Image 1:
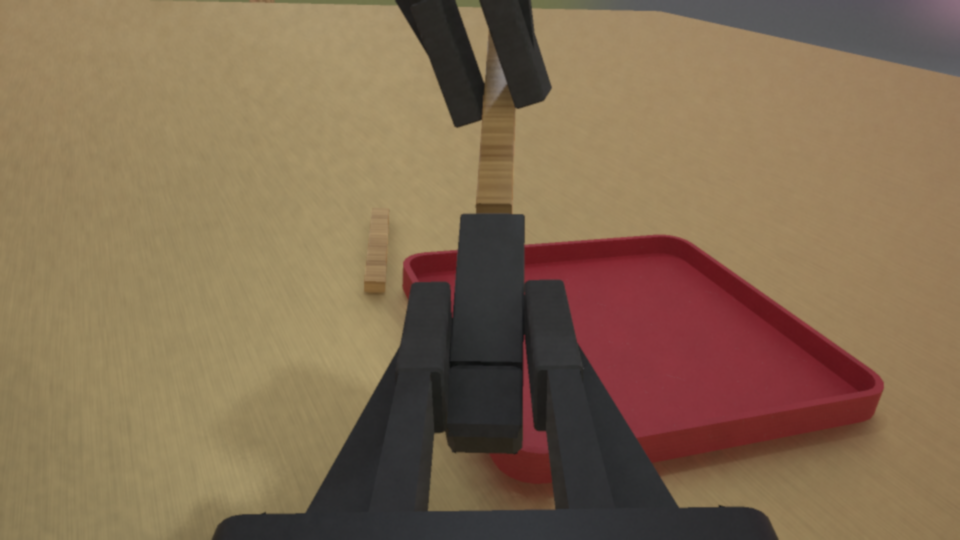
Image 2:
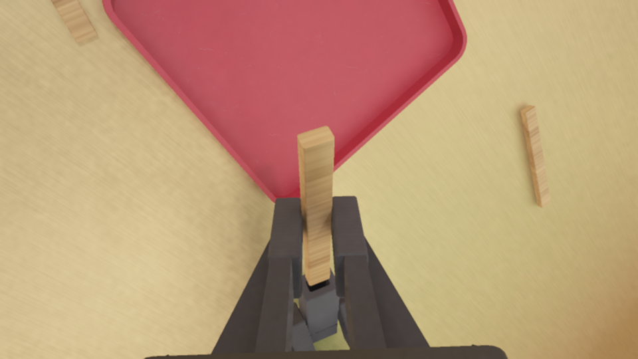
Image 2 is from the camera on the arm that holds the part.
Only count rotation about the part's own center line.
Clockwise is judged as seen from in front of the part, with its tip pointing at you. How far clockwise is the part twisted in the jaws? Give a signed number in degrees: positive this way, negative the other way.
+21.3
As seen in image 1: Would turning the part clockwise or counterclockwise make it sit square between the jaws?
counterclockwise
